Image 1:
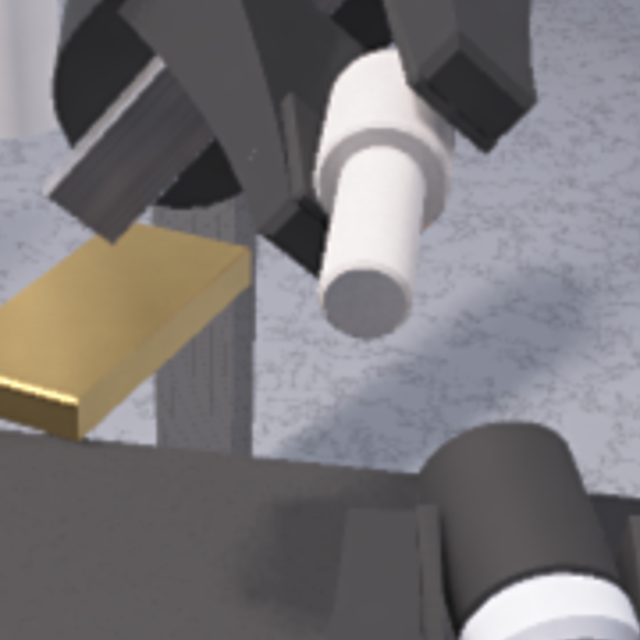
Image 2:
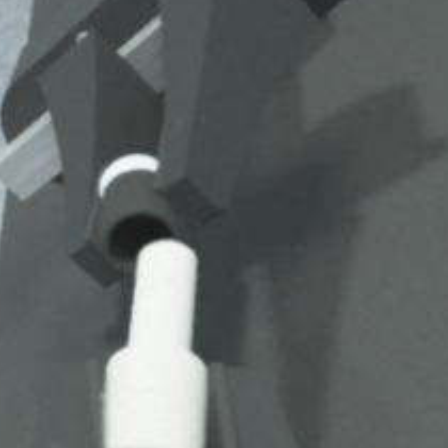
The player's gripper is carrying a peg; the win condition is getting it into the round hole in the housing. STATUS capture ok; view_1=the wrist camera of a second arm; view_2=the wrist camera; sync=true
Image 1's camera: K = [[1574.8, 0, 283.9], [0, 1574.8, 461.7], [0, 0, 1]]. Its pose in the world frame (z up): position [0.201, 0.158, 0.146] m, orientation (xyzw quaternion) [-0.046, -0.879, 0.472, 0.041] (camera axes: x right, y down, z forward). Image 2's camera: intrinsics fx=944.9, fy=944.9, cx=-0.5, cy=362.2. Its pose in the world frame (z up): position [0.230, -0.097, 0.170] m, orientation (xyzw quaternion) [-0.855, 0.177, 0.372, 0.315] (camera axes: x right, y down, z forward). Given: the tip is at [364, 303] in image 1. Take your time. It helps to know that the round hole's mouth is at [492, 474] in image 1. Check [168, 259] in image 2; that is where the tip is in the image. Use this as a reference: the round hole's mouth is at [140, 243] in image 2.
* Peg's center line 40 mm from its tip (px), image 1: [392, 116]
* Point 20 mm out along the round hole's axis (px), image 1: [445, 332]
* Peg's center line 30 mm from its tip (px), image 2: [153, 406]
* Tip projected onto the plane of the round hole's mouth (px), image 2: [160, 201]
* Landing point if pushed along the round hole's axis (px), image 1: [407, 452]
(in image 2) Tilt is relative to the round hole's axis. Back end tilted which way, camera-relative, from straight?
Away from the camera.
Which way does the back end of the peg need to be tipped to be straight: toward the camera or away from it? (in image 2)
The back end needs to be tipped toward the camera.
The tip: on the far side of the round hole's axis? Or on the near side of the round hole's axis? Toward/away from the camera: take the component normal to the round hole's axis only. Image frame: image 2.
Near side
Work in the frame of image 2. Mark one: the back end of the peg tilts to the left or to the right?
left
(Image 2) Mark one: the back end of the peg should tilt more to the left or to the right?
right
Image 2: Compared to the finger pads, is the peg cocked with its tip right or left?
Right
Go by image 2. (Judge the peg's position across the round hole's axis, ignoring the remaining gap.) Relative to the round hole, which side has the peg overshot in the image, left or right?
Right
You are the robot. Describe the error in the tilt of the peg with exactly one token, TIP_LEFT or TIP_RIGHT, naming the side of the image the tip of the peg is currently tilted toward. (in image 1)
TIP_LEFT
